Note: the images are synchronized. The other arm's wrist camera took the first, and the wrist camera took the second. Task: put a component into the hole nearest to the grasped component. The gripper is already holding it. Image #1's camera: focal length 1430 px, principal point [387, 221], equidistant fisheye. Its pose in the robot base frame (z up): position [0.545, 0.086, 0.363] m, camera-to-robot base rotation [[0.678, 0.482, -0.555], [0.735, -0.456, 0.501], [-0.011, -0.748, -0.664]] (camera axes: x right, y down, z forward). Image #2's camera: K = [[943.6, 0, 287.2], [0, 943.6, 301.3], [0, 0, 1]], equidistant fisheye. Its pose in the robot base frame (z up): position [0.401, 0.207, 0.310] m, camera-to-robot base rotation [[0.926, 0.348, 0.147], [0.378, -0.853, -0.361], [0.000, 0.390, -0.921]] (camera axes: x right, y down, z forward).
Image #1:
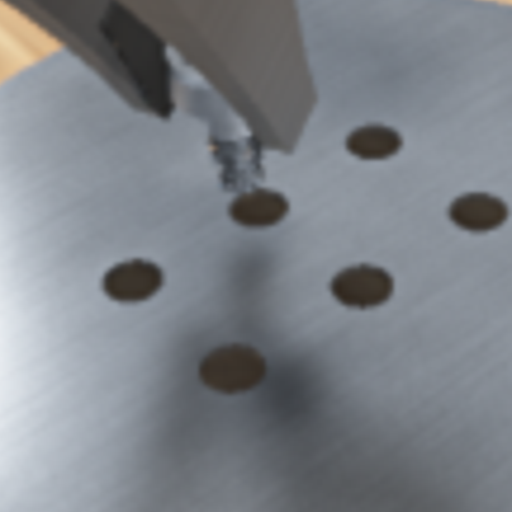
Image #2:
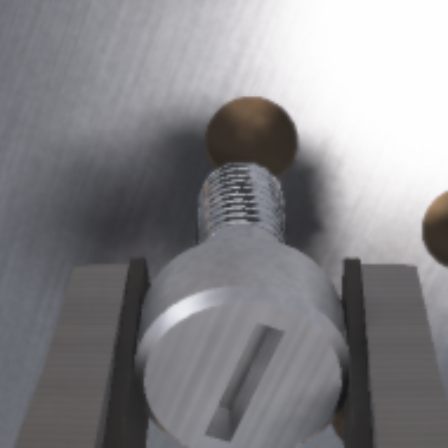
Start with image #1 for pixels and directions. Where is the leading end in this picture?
[240, 175]
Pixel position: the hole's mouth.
[258, 208]
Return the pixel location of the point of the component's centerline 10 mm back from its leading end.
[231, 132]
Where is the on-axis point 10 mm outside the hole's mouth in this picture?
[254, 159]
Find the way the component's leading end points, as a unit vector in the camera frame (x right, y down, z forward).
[0.04, 0.62, 0.79]
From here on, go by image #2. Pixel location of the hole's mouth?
[251, 142]
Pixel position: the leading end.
[241, 198]
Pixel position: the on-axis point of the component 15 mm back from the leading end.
[241, 282]
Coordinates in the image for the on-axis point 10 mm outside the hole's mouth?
[247, 167]
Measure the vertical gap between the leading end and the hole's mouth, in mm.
8.9
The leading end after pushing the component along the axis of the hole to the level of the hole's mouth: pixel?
[245, 173]
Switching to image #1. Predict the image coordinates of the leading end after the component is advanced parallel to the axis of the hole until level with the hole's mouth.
[244, 219]
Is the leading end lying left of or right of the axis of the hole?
left
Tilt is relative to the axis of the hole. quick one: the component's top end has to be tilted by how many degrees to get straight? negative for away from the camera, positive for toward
-10°
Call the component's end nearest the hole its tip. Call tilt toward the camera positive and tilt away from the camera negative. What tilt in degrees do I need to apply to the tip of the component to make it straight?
+10°
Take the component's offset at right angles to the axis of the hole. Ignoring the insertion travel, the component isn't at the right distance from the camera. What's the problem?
It's too close to the camera.
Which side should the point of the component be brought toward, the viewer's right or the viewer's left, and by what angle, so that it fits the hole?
The viewer's left, 3°
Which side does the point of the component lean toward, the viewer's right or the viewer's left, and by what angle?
The viewer's right, 3°
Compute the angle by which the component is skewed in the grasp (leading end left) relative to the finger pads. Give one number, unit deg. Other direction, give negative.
+3
